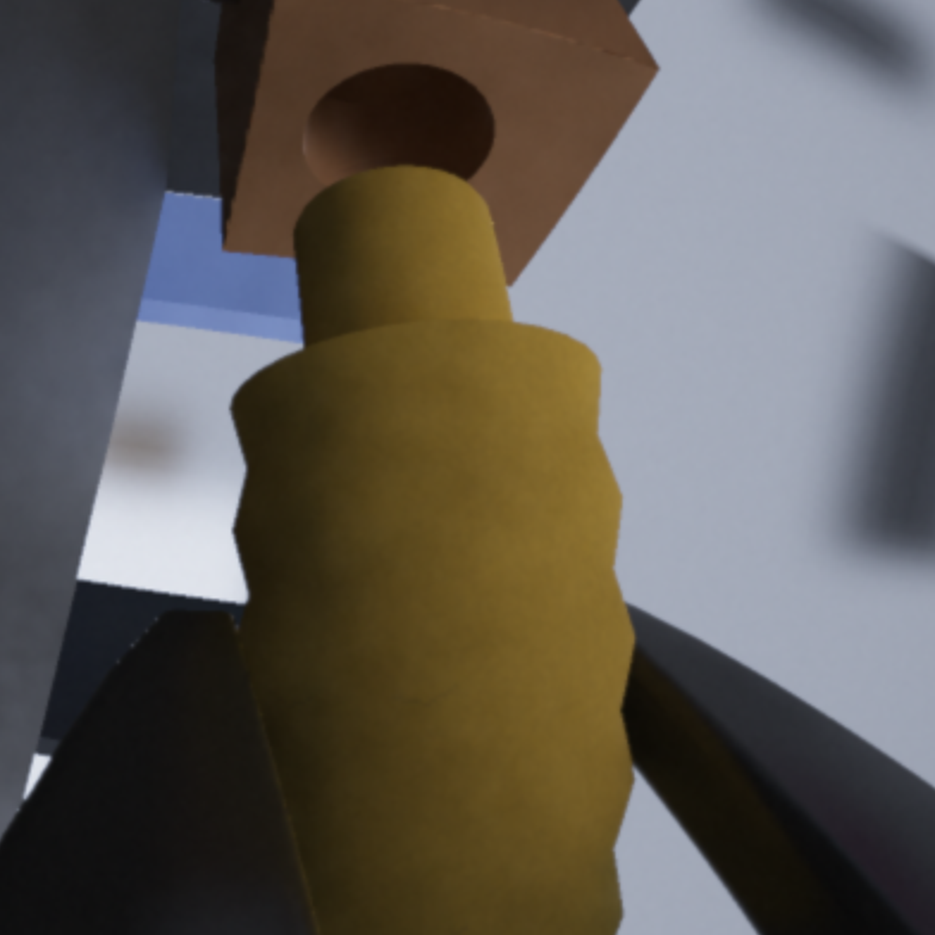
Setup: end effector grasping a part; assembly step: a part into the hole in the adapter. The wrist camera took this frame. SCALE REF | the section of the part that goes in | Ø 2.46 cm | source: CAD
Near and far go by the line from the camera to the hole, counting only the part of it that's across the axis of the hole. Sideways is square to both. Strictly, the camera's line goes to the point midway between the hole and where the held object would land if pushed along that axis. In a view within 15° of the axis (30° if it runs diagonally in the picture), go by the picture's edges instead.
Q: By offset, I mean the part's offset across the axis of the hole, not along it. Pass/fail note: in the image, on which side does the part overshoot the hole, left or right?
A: Left

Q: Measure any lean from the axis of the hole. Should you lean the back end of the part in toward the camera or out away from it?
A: toward

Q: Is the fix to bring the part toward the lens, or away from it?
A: Away from the lens, 2 mm.

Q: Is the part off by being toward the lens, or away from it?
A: Toward the lens, 2 mm.

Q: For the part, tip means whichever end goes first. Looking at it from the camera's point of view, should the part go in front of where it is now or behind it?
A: behind
